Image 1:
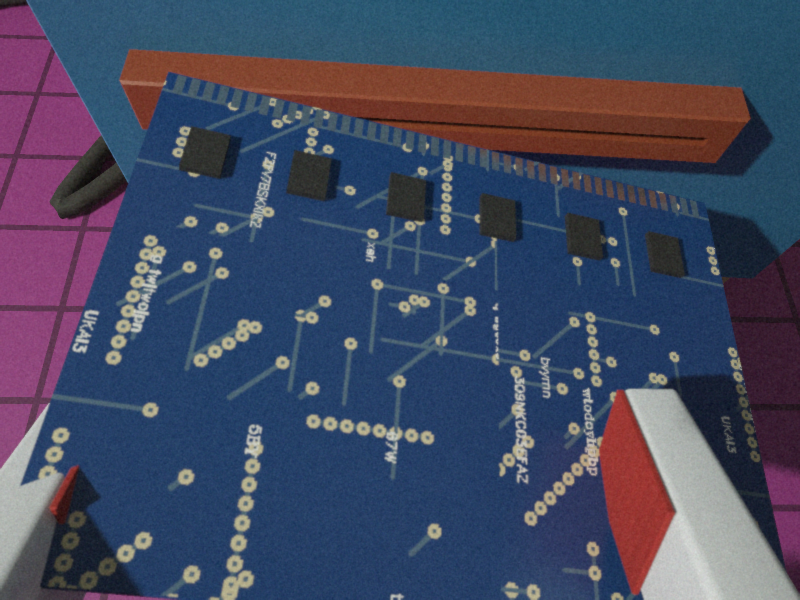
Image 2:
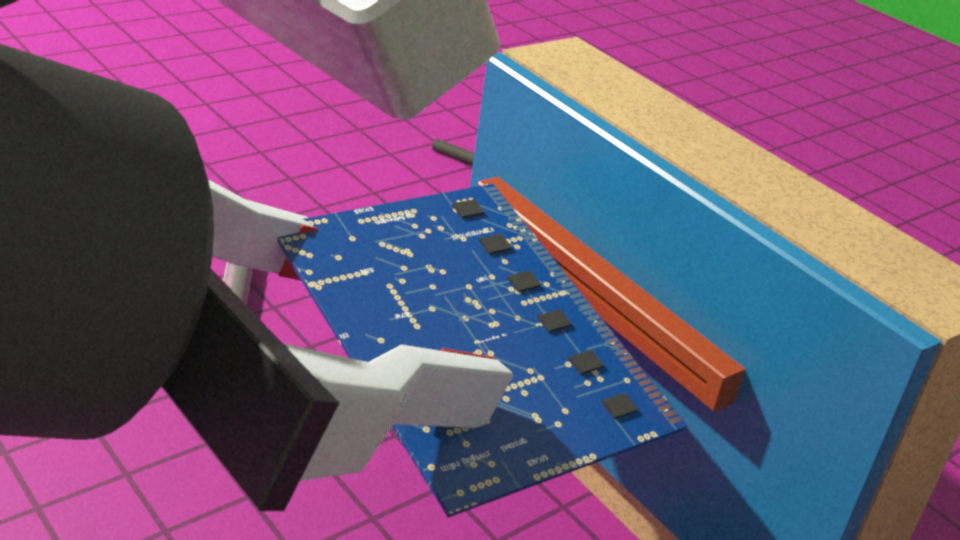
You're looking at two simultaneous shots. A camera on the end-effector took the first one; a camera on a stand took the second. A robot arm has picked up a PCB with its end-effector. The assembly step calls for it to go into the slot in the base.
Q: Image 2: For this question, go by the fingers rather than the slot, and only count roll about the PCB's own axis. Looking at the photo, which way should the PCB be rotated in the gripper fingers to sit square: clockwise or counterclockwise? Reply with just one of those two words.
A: counterclockwise
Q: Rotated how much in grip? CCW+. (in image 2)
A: -14°
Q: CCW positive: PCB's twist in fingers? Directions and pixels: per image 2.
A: -14°
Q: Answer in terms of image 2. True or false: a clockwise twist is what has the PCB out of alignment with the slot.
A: True
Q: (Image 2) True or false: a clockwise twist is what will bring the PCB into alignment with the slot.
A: False
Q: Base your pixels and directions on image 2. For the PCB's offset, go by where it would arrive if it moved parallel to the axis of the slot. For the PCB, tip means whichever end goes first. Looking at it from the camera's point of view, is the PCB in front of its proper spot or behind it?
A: front
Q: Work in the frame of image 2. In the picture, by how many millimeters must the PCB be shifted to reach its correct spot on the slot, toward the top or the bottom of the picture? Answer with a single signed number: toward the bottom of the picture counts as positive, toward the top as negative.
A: -2.4 mm
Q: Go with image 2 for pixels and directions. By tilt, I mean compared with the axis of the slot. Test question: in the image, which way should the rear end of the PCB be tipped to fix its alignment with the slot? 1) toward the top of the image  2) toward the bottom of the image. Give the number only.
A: 2
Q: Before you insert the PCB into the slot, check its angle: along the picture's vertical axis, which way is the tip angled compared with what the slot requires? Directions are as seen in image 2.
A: Down
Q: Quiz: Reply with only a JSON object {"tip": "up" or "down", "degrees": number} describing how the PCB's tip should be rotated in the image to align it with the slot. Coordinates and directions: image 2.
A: {"tip": "up", "degrees": 3}
